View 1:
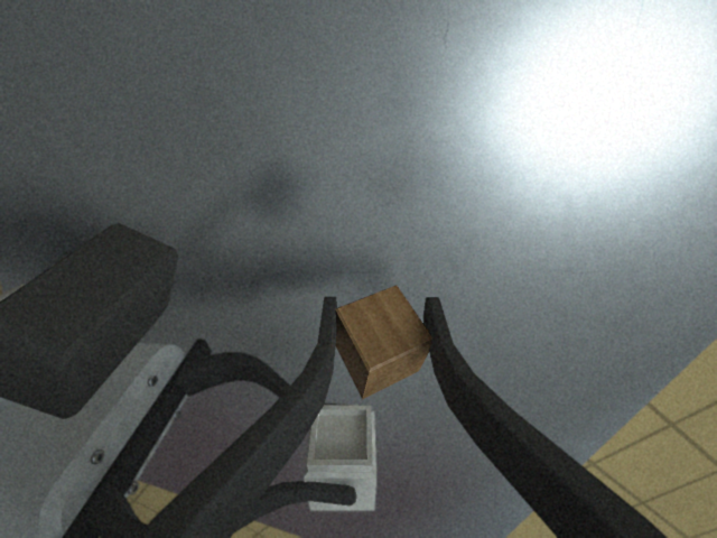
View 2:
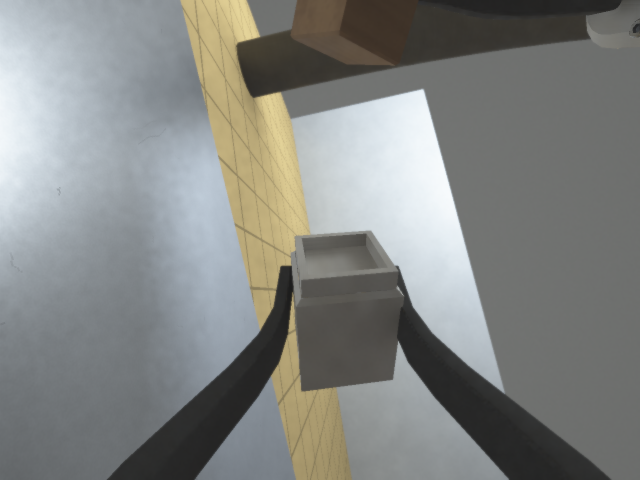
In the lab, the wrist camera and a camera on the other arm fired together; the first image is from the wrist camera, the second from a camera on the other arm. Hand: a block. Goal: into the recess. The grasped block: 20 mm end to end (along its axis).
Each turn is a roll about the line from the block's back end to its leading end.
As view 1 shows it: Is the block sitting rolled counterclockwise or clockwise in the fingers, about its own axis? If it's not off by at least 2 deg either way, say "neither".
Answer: Counterclockwise

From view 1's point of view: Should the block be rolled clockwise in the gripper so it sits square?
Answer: Yes

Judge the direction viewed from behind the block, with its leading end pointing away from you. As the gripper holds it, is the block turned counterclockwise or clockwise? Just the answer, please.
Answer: Counterclockwise

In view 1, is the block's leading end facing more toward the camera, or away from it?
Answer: Away
